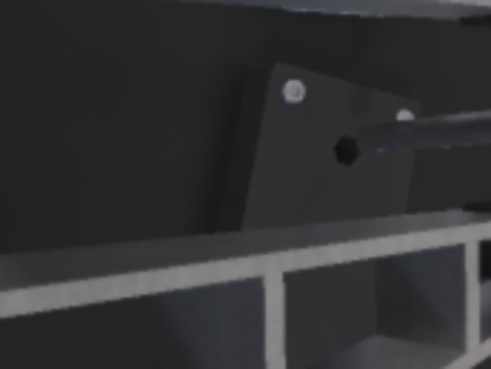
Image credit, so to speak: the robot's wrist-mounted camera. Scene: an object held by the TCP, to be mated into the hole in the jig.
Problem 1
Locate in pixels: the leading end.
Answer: [368, 138]

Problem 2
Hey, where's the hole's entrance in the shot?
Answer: [347, 150]

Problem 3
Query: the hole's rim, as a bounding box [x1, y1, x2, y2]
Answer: [334, 135, 359, 164]

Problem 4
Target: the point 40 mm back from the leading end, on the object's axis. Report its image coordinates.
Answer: [461, 129]

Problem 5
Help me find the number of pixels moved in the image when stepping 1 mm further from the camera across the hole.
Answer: 3.7

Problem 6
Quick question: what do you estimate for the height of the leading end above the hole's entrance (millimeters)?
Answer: 9.3 mm

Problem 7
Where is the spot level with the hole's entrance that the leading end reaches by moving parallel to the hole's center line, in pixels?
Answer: [343, 138]

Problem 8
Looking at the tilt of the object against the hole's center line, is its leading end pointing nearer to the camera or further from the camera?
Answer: further

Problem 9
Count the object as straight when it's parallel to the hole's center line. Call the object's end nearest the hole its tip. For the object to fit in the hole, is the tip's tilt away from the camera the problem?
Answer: Yes

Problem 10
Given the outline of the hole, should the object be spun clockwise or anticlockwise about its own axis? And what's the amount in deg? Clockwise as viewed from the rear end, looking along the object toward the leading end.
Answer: Hard to tell from this view: somewhere between 23 deg clockwise and 6 deg anticlockwise. I'd look again from closer, or from another side.

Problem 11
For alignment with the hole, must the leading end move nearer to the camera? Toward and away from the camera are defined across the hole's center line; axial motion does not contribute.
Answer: no

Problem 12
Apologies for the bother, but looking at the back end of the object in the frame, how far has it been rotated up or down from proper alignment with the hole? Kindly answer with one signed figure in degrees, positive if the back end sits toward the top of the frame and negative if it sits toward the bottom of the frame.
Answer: +2°

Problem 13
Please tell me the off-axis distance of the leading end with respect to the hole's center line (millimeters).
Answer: 3.1 mm
